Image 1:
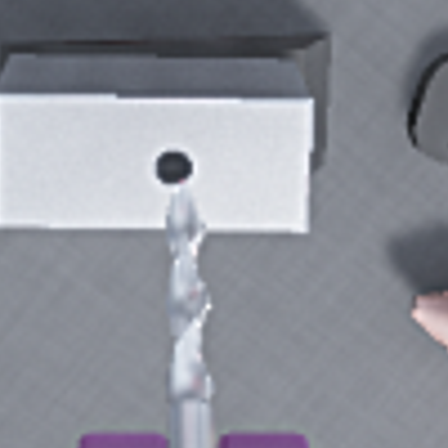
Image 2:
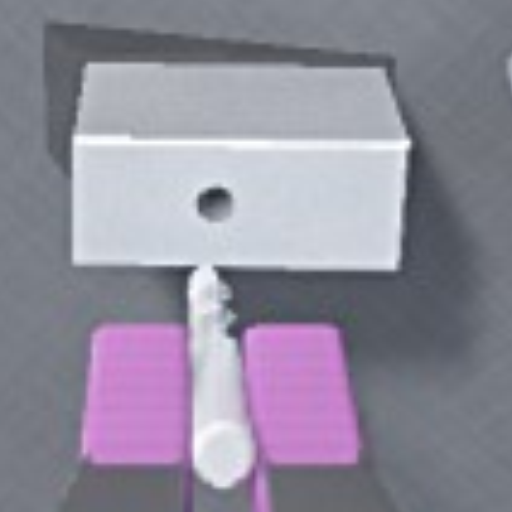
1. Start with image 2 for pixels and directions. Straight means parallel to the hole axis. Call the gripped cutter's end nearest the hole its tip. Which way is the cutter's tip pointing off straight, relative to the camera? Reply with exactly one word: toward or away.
away
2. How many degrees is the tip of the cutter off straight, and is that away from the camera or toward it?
22°, away from the camera
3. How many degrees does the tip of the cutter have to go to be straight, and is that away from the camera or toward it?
22°, toward the camera
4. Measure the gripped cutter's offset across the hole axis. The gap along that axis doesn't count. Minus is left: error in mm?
-1.4 mm
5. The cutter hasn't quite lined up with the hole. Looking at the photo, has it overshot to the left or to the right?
It has overshot to the left.
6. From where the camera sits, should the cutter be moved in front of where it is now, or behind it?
in front
